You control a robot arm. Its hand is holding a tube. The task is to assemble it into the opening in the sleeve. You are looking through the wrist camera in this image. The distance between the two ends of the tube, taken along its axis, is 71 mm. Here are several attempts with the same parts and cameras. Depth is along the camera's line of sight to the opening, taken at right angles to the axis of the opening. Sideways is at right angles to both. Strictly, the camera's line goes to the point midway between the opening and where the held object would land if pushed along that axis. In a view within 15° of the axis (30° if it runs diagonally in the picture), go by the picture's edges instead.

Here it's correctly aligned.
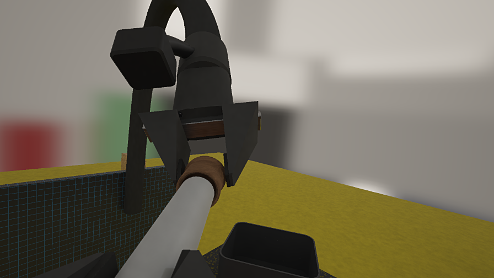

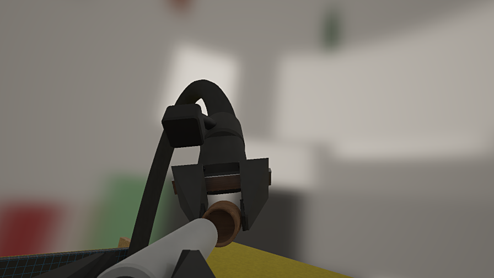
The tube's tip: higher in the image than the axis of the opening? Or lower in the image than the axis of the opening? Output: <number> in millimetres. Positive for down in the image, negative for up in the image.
+0.7
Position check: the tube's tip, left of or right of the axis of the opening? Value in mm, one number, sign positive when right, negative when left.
-6.7
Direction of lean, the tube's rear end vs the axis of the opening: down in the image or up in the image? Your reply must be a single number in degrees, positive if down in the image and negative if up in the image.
-2
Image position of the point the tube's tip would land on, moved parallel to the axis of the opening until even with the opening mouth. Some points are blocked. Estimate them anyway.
(208, 227)

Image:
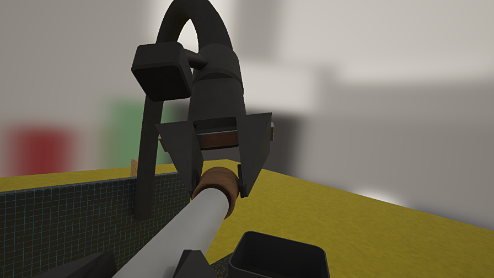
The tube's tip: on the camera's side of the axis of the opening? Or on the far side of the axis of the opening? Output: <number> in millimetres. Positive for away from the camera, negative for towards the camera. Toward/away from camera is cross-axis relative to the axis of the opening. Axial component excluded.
0.0
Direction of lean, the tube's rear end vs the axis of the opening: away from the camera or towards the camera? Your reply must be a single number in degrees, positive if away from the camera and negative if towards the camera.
-2
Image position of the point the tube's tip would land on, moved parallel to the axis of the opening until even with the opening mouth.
(213, 201)

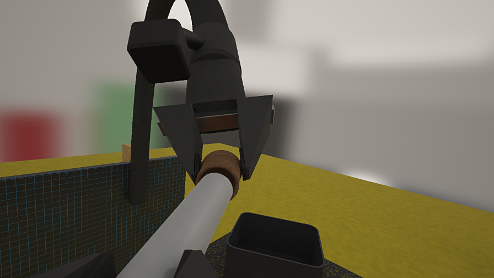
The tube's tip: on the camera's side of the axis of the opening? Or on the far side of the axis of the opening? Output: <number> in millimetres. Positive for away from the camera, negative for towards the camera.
-0.3
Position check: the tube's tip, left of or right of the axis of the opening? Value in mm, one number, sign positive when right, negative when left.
-0.1
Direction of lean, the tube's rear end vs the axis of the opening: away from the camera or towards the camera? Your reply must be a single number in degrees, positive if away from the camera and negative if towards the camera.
+3
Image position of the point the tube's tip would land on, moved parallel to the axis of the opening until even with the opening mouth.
(217, 184)

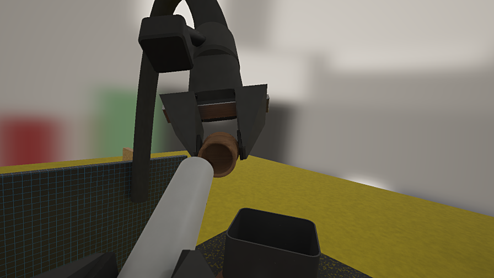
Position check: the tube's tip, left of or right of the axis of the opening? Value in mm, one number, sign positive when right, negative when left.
-7.4
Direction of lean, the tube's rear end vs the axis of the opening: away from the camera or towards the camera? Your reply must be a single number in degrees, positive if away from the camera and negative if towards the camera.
+10
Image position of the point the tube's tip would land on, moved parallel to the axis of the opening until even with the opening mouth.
(204, 158)

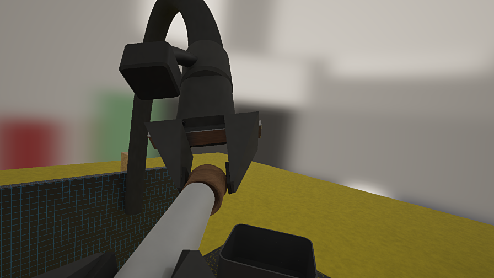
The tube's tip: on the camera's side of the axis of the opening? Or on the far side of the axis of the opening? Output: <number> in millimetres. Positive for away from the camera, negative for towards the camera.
-3.5
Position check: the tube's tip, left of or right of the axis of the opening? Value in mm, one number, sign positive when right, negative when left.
-1.9
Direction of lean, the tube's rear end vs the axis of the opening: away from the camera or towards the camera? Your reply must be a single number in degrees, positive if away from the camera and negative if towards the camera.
-3
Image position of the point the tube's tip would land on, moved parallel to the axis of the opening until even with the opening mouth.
(200, 192)

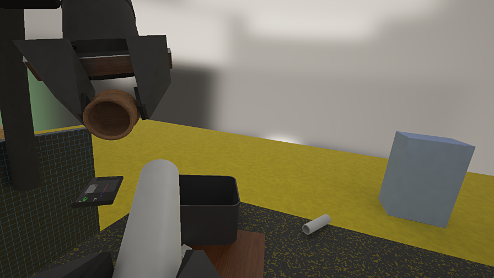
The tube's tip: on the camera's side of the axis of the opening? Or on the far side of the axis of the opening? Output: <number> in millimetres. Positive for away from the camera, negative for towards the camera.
+12.7
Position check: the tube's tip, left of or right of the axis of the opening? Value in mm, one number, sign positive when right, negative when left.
+31.0
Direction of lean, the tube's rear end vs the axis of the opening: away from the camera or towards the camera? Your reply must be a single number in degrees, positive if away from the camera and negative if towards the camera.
+3
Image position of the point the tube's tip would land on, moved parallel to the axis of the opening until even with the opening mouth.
(160, 151)
